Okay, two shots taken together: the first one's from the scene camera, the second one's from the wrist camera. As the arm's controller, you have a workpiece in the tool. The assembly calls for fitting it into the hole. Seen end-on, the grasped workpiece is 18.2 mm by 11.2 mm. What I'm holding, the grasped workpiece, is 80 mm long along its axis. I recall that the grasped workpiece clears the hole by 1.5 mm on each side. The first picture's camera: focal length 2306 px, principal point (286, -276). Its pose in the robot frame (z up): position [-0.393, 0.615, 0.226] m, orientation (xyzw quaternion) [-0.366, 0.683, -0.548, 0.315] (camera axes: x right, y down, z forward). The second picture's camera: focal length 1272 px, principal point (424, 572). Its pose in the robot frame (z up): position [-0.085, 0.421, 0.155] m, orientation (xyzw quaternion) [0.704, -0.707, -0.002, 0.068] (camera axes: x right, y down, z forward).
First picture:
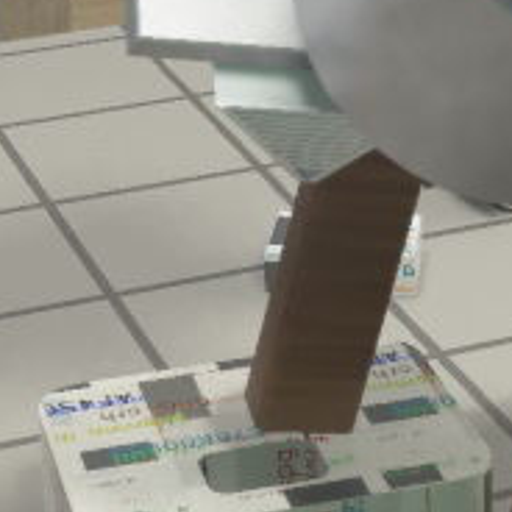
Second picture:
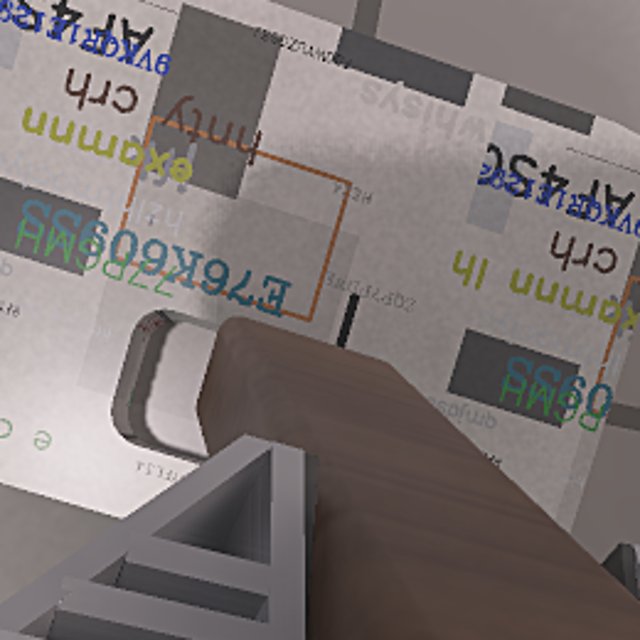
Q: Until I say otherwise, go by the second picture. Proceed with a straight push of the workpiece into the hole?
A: No. Swing the workpiece's rear end 8° to the left and 14° toward the top of the picture, pivoting on its leading end. Shift the workpiece 8 mm to the left. Then slide it straight in.
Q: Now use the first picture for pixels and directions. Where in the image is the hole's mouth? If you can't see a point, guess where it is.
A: (263, 465)
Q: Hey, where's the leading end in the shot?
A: (297, 414)
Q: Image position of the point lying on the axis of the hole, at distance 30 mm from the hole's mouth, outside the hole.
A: (257, 304)
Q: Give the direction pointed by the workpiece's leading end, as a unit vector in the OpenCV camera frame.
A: [-0.22, 0.92, 0.33]
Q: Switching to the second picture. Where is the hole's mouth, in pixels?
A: (223, 399)
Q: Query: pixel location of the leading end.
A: (297, 392)
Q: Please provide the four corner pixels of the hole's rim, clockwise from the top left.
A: (141, 300), (342, 363), (303, 496), (102, 435)
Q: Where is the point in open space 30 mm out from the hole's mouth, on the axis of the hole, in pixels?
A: (199, 385)
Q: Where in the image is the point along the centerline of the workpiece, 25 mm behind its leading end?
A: (339, 458)
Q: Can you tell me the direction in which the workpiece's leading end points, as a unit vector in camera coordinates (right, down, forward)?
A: [-0.23, -0.34, 0.91]
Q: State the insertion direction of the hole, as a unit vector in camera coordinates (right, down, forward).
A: [-0.09, -0.10, 0.99]
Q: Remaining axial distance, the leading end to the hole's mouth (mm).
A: 7 mm
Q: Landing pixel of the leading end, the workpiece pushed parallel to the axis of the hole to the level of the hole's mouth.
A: (297, 395)
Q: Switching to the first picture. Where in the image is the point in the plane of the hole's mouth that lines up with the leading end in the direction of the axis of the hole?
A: (298, 451)
